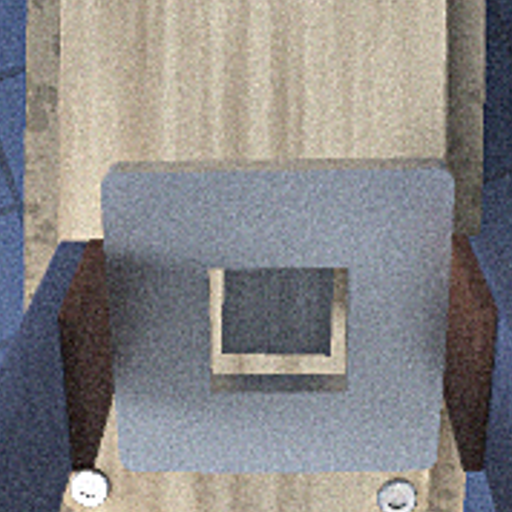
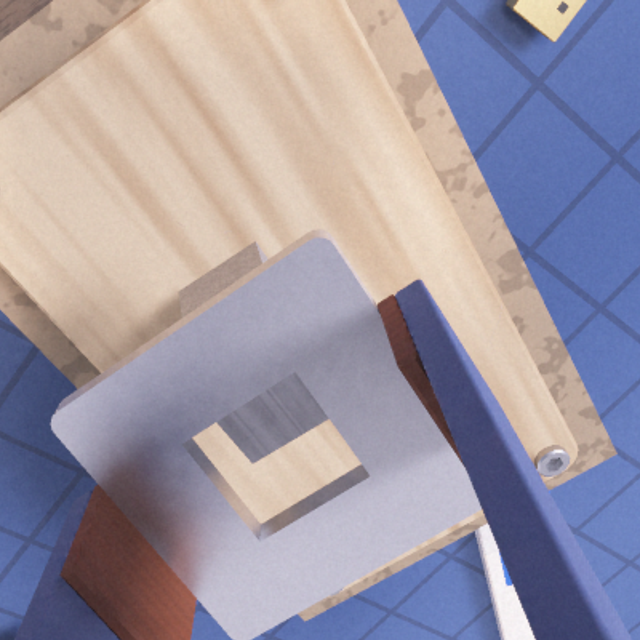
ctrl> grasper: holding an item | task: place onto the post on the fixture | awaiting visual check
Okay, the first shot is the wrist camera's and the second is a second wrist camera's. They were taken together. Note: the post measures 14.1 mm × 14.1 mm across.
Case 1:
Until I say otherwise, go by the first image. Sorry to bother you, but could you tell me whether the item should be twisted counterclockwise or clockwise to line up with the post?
Clockwise

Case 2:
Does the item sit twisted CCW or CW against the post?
It sits twisted 2° CCW.

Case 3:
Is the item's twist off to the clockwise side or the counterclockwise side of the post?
counterclockwise

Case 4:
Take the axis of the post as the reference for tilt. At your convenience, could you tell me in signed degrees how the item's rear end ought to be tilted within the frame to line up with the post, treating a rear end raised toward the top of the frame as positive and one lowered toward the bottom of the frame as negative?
+16°

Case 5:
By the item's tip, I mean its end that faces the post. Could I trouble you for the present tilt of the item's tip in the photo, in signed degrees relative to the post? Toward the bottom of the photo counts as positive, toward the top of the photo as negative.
-16°

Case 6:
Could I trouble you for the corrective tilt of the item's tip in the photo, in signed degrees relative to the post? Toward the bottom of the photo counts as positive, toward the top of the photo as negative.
+16°
